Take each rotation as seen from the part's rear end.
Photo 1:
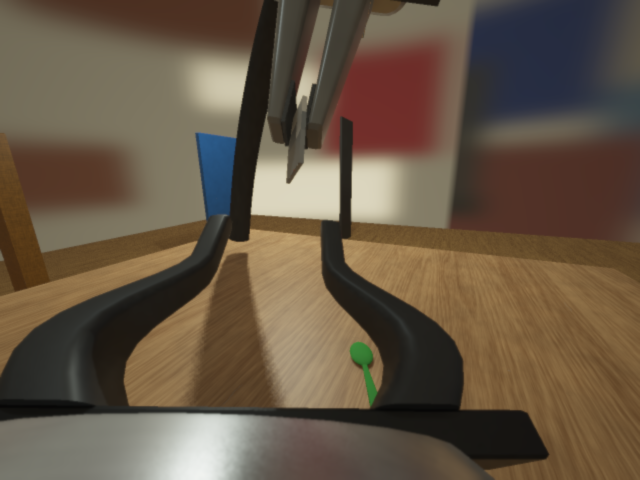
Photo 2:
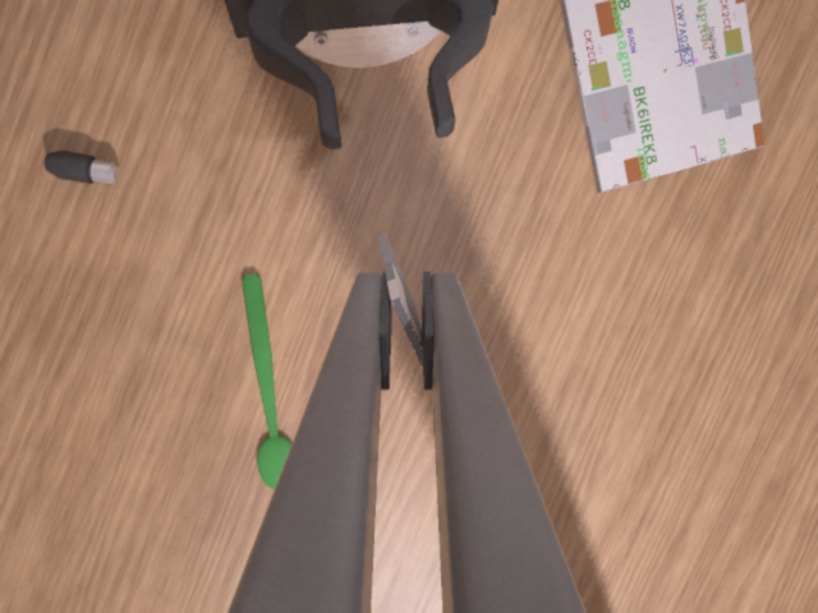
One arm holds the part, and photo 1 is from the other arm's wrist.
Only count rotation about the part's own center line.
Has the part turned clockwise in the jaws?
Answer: no
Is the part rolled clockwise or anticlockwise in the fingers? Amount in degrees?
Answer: 19.5° anticlockwise
